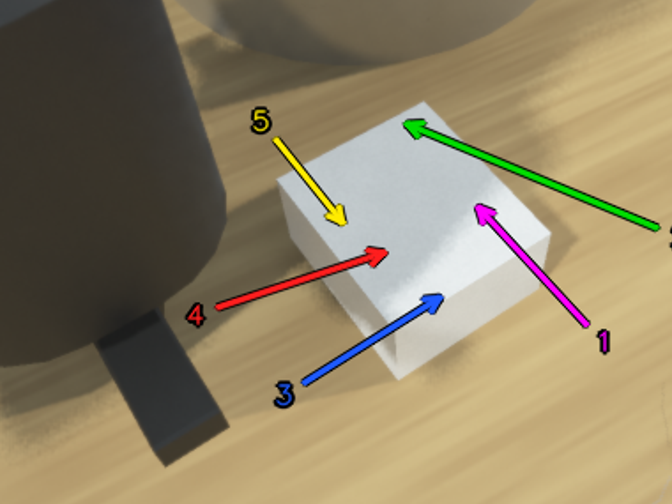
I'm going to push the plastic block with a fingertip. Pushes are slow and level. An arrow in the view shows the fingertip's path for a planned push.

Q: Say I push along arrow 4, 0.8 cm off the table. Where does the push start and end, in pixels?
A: From [218, 307] to [383, 252]

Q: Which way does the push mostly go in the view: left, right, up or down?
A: right

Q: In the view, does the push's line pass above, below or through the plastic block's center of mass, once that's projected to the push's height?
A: Through it

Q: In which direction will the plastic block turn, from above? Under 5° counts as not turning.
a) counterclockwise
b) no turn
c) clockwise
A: b
